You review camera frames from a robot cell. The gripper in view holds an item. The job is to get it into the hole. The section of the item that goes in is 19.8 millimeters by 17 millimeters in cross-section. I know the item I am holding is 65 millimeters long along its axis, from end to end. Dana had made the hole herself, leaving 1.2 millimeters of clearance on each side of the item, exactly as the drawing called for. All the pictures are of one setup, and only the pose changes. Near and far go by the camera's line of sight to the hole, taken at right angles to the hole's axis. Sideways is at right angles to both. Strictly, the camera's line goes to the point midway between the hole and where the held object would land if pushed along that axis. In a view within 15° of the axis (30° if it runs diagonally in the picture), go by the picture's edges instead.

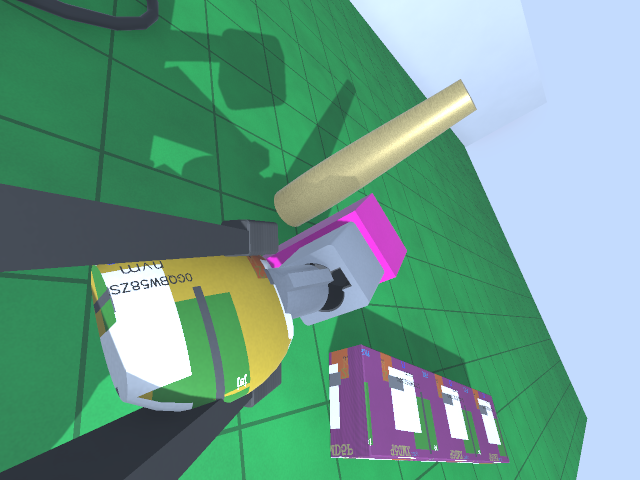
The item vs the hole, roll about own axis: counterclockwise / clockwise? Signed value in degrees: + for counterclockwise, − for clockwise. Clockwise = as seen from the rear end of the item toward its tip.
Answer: 7
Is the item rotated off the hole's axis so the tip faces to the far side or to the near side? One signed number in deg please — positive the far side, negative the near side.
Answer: 10
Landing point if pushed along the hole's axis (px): [313, 283]
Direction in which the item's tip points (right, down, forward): [0.58, 0.00, 0.81]

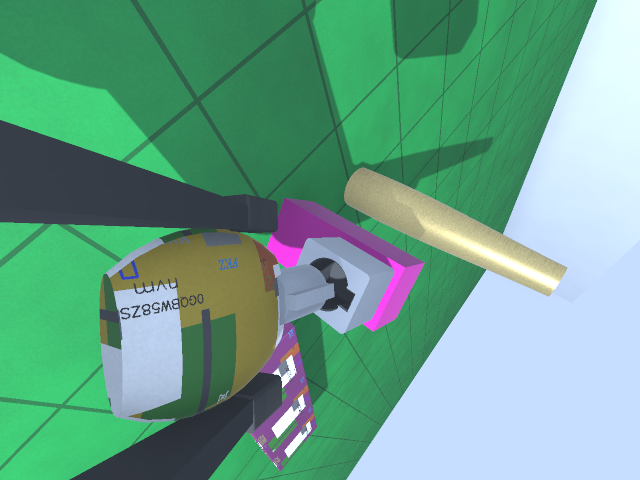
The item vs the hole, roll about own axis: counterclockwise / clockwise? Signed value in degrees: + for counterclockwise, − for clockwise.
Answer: 29
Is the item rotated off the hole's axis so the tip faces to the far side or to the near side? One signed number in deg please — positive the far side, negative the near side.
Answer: 0
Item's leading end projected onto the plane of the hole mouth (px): [324, 284]
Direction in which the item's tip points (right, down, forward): [0.56, -0.05, 0.82]

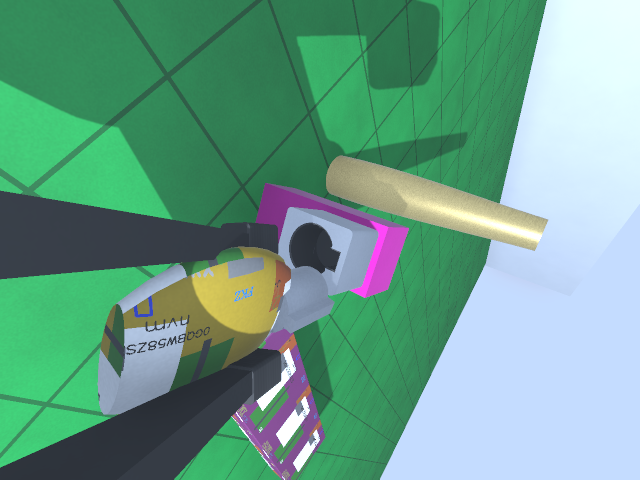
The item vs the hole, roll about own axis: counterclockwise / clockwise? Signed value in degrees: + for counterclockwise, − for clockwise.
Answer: -9
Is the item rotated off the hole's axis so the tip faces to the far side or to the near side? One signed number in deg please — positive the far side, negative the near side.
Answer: -2
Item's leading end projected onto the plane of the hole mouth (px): [320, 286]
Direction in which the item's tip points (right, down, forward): [0.57, -0.10, 0.81]

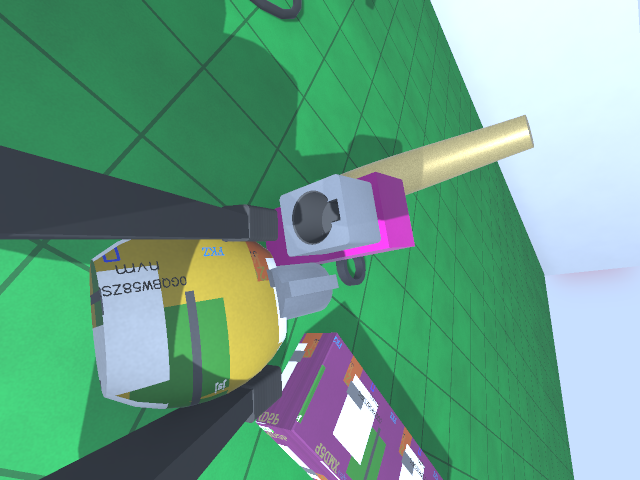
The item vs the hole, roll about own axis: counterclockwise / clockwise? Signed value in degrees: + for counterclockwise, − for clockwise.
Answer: 5
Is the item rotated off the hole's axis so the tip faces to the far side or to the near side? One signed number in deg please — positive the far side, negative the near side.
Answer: -4
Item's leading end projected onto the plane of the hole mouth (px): [327, 284]
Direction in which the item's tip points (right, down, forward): [0.68, -0.02, 0.73]

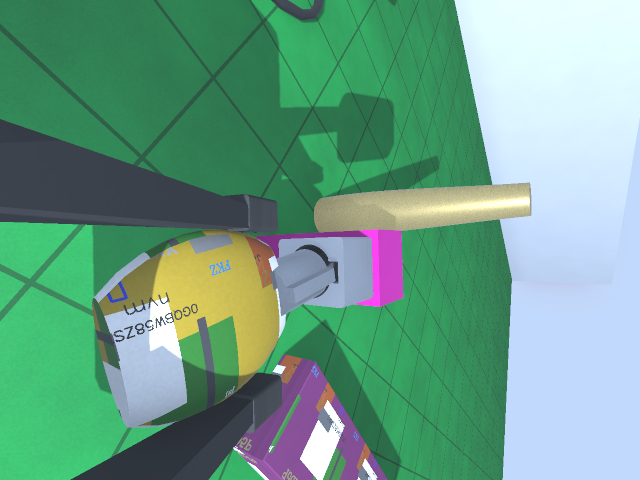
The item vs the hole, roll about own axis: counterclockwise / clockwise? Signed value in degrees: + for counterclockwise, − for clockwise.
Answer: -1
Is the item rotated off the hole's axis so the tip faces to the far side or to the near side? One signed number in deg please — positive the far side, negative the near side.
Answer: -3
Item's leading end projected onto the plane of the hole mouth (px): [321, 270]
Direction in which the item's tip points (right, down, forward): [0.59, -0.21, 0.78]

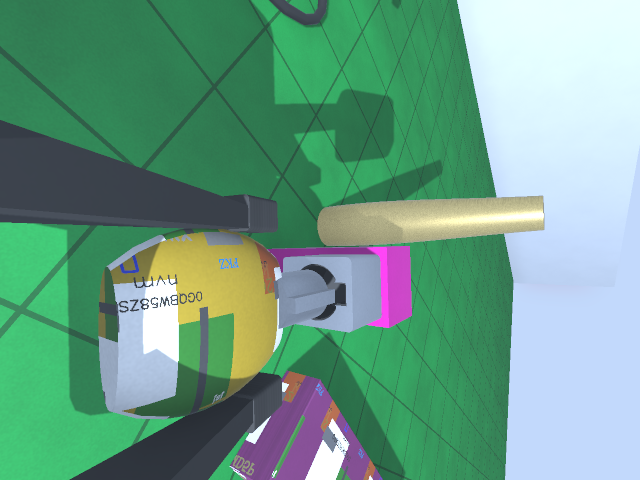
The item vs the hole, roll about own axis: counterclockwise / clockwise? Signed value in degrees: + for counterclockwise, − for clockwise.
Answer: 0
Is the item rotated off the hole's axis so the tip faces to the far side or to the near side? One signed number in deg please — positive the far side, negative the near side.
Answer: 0
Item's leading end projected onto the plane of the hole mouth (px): [315, 292]
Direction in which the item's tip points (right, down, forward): [0.58, 0.00, 0.81]

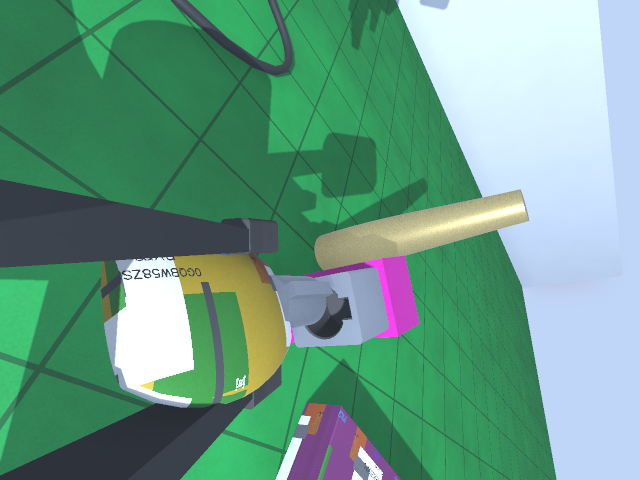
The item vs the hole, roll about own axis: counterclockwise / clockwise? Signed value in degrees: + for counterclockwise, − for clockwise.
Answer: 16
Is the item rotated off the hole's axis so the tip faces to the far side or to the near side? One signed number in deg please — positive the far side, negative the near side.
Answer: 5
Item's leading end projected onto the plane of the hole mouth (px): [319, 297]
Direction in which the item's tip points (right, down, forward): [0.54, 0.11, 0.83]

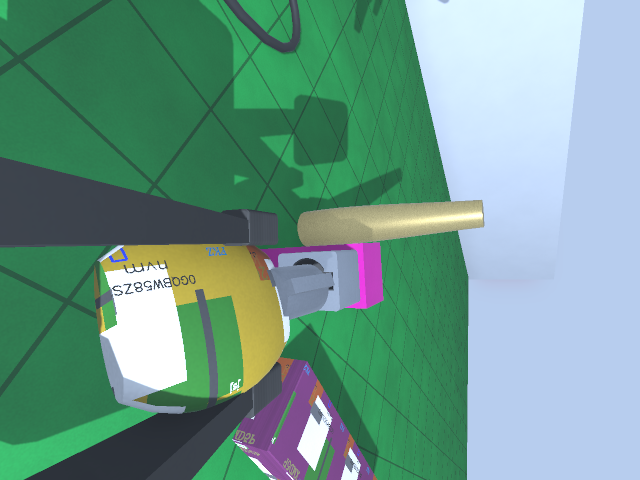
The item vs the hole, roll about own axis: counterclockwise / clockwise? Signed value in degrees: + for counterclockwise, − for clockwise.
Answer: 18
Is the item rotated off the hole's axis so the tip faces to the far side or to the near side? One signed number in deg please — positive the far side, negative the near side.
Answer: -6
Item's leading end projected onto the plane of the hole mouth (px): [340, 280]
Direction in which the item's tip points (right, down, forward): [0.58, 0.00, 0.81]
